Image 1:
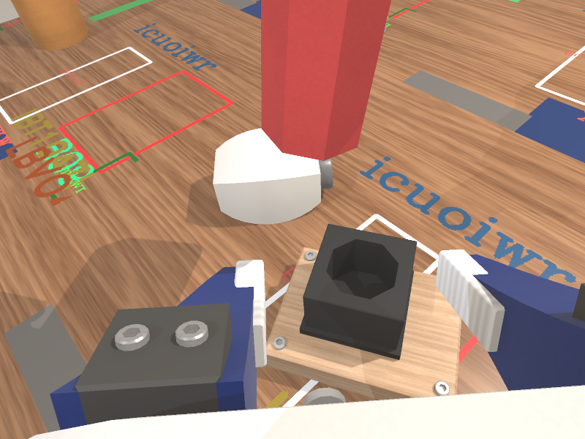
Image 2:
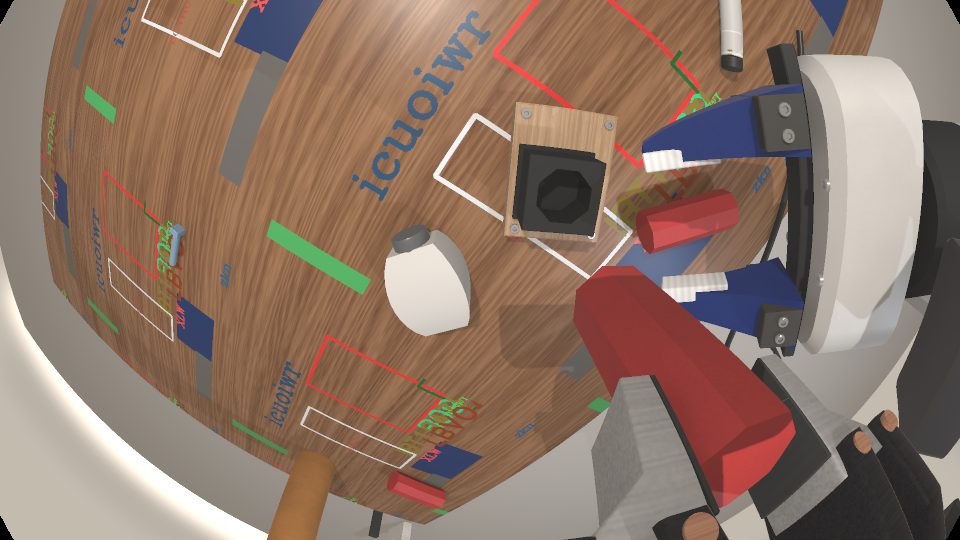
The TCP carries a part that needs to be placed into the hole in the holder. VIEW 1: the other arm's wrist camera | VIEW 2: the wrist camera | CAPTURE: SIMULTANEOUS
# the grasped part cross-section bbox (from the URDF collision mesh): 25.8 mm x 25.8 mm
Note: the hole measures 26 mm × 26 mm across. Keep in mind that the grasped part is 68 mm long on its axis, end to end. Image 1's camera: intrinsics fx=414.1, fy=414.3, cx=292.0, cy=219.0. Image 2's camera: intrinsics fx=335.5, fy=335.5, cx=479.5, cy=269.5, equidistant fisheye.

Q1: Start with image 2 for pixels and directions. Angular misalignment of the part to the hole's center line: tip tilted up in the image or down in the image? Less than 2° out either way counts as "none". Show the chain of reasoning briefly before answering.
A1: Tip at (612, 304)
50 mm back along its center line: (693, 410)
If it were straight, that would be at (681, 430)
The difference has a component of 22.3 px up in the image
At about 3.55 px/mm, that's 22.3 / 3.55 = 6.3 mm
Its back end leans asin(6.3 / 50) = 7° that way, so its tip points down in the image
=> down

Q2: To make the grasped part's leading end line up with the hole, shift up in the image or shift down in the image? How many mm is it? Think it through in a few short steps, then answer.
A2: Tip at (612, 304), hole at (564, 197)
Gap along the axis ≈ 65.8 mm
Pushed straight in, it lands at (566, 231)
Its miss has a component of 34.0 px down in the image
Scale that way ≈ 2.0 px/mm
Offset = 34.0 / 2.0 = 17.0 mm
=> 17.0 mm up
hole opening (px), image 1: (362, 267)
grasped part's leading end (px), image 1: (312, 125)
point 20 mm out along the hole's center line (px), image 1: (366, 234)
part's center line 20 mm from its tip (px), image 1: (320, 56)
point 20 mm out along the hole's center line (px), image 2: (575, 209)
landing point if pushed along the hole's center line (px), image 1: (317, 265)
